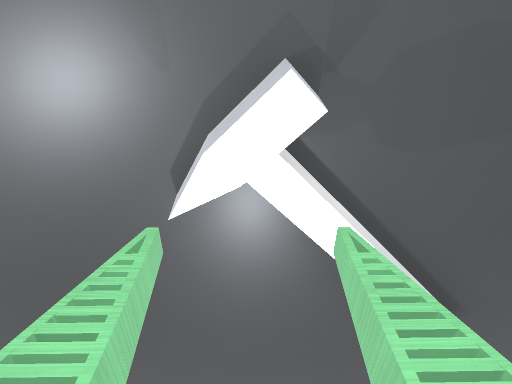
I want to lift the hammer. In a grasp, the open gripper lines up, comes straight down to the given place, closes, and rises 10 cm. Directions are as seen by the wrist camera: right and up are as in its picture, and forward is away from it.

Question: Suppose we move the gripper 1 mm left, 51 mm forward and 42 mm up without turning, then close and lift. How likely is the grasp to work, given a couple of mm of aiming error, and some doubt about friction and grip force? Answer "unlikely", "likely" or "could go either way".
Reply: could go either way
